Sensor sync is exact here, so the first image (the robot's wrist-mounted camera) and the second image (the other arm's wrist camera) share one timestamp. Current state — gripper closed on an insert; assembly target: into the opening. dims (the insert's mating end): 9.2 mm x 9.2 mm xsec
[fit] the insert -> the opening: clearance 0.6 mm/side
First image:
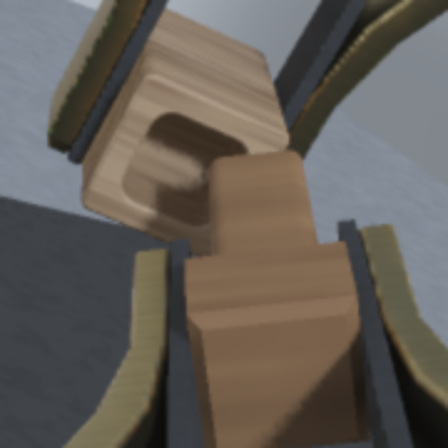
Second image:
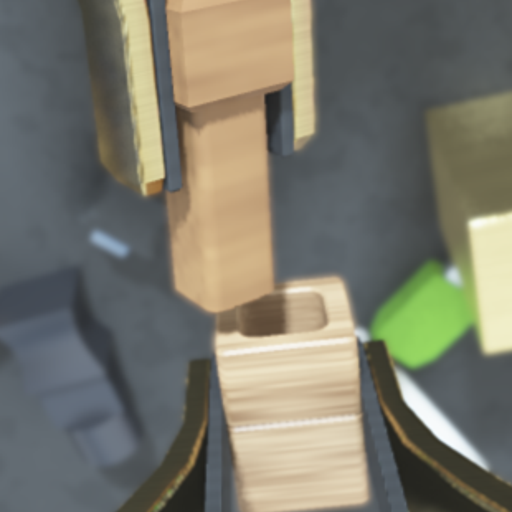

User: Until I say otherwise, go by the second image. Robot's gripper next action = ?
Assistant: Swing the insert's tail end 3 degrees left, pivoting on its tip. Turn it 34 degrees clockwise, as seen from its tail end. Move the insert 6.4 mm right and 2.6 mm away from the camera. Then push it straight in.
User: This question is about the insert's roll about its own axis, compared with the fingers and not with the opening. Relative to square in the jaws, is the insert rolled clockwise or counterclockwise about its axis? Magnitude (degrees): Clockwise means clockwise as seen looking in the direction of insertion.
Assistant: 0 degrees
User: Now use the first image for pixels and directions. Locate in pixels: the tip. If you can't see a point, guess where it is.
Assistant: (258, 196)
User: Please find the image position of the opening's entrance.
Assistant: (184, 172)
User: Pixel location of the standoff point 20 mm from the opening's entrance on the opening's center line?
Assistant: (196, 267)
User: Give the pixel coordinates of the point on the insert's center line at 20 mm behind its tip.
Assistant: (270, 292)
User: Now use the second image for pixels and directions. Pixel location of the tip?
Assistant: (224, 289)
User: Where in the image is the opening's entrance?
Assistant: (282, 311)
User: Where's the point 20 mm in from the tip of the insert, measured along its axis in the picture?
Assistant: (211, 124)
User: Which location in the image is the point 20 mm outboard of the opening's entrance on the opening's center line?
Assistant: (264, 155)
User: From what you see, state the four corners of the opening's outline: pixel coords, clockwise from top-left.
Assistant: (238, 296), (321, 287), (329, 328), (239, 338)
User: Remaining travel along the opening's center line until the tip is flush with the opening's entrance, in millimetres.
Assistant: 5.3 mm
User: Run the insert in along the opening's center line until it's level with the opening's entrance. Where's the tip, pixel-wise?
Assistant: (230, 329)
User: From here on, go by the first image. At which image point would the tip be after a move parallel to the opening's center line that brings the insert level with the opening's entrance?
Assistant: (253, 173)
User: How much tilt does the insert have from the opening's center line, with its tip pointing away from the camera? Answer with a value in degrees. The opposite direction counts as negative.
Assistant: +2
